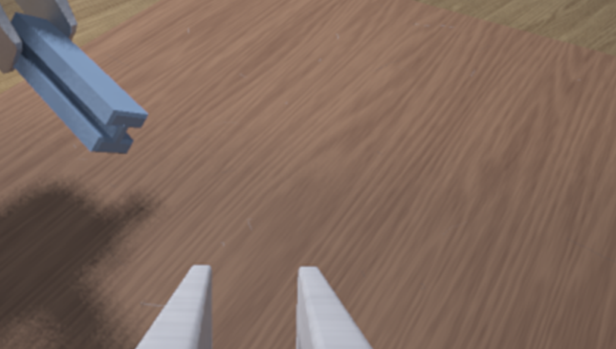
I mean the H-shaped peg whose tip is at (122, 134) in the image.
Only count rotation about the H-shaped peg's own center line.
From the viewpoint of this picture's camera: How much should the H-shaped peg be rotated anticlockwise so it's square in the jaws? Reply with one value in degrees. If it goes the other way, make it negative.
+27.3
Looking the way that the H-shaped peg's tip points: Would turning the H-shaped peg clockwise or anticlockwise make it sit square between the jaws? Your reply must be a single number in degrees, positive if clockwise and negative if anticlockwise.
+27.3
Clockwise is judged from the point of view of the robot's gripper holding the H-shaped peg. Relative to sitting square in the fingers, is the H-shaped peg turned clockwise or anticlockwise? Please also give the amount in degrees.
27.3° anticlockwise
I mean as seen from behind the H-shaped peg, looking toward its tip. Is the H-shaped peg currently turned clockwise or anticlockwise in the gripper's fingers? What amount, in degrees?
27.3° anticlockwise
